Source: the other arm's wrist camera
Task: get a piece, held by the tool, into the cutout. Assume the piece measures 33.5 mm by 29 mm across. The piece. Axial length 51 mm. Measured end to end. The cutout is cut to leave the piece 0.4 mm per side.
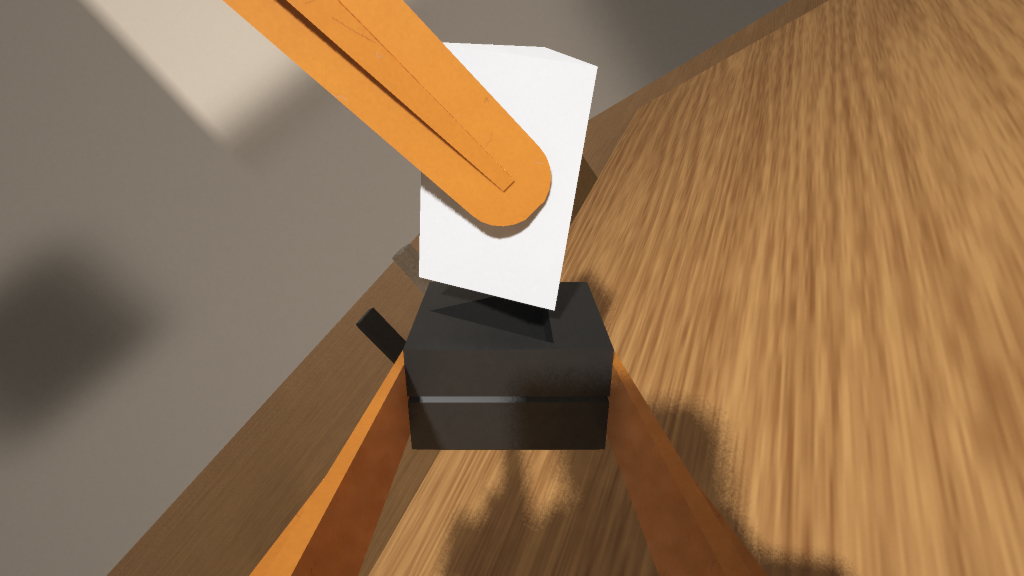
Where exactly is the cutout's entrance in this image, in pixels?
(508, 310)
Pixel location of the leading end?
(497, 275)
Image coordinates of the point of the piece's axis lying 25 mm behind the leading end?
(508, 178)
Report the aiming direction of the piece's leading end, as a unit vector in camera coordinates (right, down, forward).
[-0.10, 0.86, 0.49]
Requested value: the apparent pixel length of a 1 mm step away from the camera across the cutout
1.6
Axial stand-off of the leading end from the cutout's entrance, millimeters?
9 mm
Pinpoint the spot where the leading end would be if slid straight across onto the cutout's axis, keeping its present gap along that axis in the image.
(508, 276)
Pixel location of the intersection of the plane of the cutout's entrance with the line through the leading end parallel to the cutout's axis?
(497, 310)
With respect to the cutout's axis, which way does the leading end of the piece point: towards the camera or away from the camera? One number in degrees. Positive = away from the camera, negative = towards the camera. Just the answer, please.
7
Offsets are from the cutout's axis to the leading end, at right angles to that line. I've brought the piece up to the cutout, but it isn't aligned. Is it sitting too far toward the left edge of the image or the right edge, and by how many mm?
The left edge, 3 mm
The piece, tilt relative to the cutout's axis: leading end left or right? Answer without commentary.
left
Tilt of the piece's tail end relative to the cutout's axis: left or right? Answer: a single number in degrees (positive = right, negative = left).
6
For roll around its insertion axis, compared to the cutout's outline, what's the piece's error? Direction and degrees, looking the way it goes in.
Counterclockwise 13°
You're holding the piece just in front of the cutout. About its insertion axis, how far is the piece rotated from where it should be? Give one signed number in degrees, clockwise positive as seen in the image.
-13°
